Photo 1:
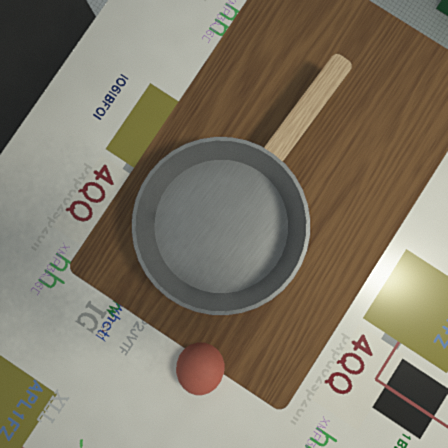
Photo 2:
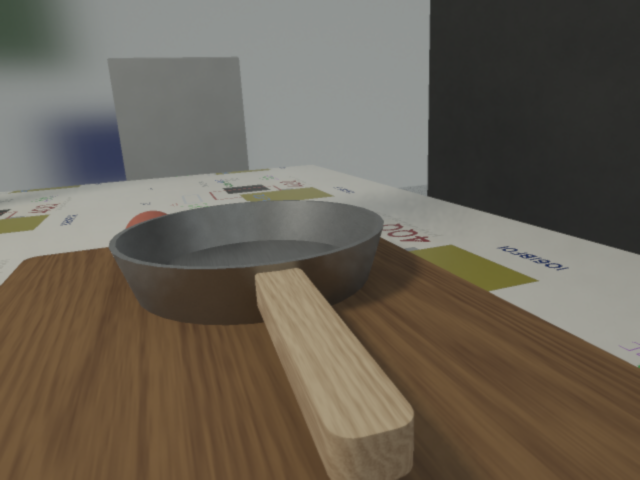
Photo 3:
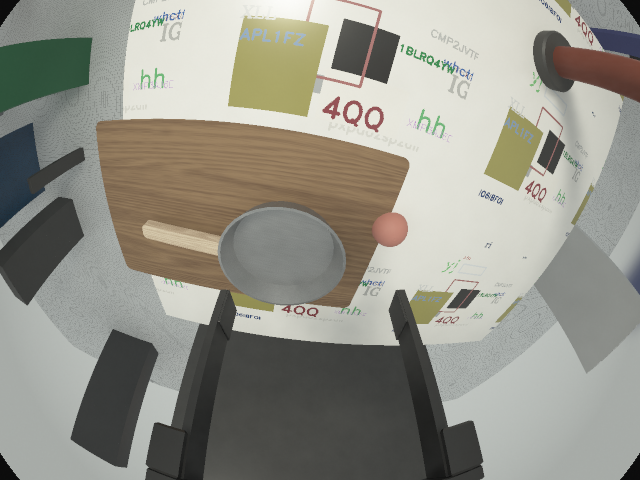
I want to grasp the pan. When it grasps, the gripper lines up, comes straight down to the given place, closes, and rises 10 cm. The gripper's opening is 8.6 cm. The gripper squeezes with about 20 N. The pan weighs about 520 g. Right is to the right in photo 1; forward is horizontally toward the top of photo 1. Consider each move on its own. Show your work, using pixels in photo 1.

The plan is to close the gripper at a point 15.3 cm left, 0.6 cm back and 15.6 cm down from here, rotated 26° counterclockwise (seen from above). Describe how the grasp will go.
Open fingertips: (143, 266) and (148, 356)
Their height above the table: 2.1 cm
Way in: a finger hits the pan at (142, 266).
Answer: A finger hits the pan on the way in.

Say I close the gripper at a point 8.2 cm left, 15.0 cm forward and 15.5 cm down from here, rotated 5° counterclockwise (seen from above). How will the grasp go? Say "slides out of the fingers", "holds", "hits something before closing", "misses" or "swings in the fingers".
Open fingertips: (207, 192) and (232, 109)
Their height above the table: 2.1 cm
Way in: clear.
The fingers overlap it by 1.2 cm from their tips.
Width at the pads: 1.2 cm
Once gripped, the pads press on it about 15° from head-on.
Weight: about 520 g
Center of mass: (226, 218), 7.2 cm horizontally from the middle of where it's gripped
That's more twist than the pads can resist.
Answer: swings in the fingers
